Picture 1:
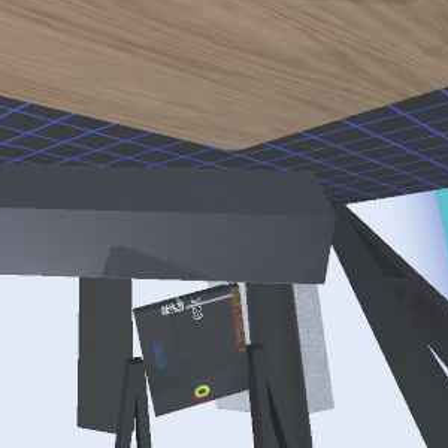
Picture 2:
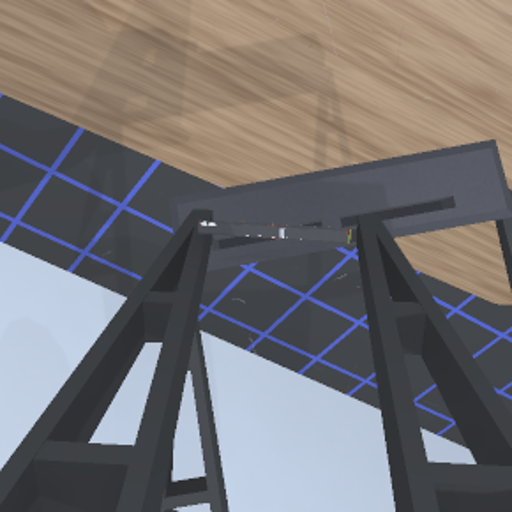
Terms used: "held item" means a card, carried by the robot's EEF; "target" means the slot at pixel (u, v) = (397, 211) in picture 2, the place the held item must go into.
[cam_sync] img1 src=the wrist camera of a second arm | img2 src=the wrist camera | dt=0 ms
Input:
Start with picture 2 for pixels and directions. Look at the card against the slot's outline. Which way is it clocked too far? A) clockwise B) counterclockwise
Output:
A
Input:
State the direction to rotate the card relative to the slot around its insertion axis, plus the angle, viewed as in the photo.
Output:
counterclockwise, 14°
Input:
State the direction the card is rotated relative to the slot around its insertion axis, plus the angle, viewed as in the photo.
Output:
clockwise, 14°
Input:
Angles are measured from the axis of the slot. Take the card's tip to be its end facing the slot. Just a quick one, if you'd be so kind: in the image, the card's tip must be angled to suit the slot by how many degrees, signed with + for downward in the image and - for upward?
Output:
+2°
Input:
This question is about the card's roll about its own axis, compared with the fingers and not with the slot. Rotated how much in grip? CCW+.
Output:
-2°
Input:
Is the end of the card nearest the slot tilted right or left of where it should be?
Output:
right
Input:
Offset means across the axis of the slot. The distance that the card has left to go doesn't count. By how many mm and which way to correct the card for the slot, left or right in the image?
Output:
20 mm right
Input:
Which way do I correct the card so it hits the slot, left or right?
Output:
right
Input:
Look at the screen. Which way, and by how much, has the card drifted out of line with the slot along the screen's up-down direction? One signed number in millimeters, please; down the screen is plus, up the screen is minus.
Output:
+4 mm
